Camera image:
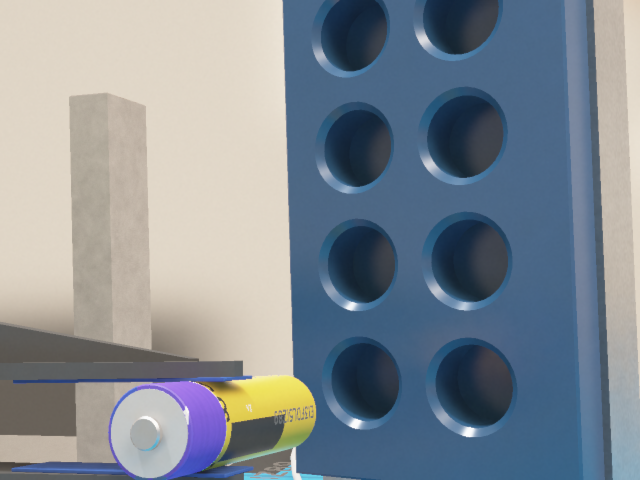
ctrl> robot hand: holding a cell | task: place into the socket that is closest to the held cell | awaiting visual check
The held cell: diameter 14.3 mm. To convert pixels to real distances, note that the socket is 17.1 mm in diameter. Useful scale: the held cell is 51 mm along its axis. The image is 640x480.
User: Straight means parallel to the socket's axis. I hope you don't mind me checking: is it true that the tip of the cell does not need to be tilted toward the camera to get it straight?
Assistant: No
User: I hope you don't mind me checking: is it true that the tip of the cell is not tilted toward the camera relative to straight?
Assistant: Yes
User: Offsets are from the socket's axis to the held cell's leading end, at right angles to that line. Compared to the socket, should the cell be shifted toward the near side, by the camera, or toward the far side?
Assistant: Toward the near side, 1.8 mm.
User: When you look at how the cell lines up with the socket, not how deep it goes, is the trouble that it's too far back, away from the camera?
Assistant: Yes
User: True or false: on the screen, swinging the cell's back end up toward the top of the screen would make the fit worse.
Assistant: True
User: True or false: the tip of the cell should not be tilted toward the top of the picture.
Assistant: False
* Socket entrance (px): (360, 382)
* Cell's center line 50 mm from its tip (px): (148, 433)
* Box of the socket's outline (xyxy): [327, 343, 395, 422]
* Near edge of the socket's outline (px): (394, 375)
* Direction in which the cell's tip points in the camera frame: [0.36, 0.10, 0.93]
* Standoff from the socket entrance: 28.3 mm
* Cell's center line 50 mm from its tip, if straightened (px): (93, 457)
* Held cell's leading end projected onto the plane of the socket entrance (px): (356, 394)
